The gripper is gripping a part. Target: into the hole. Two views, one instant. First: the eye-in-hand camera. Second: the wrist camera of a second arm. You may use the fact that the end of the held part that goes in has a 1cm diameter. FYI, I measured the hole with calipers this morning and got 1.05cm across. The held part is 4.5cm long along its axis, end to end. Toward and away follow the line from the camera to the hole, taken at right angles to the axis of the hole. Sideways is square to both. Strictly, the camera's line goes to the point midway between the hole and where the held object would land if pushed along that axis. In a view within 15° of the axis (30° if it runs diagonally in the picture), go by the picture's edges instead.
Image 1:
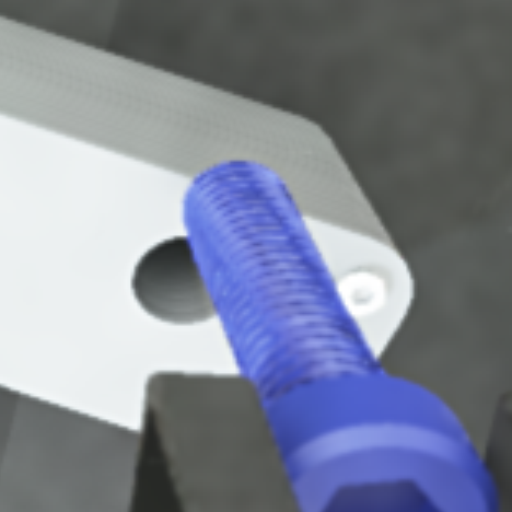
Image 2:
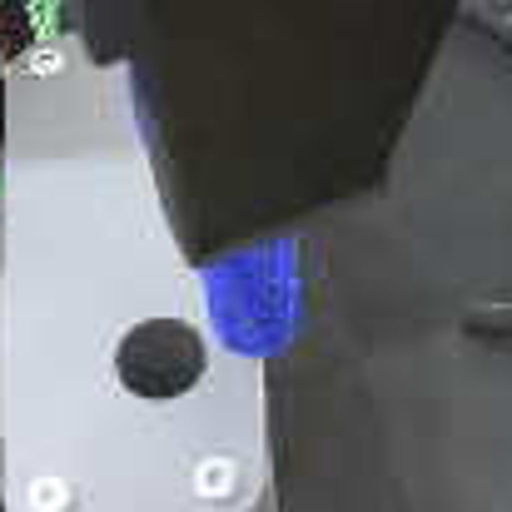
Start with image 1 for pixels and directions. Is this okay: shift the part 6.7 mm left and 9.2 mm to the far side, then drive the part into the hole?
Yes. It's already straight, so go ahead.
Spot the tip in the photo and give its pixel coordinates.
[233, 204]
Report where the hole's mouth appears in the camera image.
[185, 280]
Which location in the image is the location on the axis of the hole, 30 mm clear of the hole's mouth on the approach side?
[247, 470]
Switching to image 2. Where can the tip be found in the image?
[256, 320]
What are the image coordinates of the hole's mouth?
[160, 358]
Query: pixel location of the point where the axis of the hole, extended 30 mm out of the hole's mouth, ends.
[117, 214]
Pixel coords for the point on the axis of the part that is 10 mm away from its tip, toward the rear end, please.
[250, 275]
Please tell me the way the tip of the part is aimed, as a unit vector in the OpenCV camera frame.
[0.00, 0.41, 0.91]
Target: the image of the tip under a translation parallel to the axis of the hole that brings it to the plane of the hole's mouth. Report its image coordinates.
[259, 338]
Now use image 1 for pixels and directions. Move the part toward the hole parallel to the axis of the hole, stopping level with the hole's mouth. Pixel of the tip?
[225, 184]
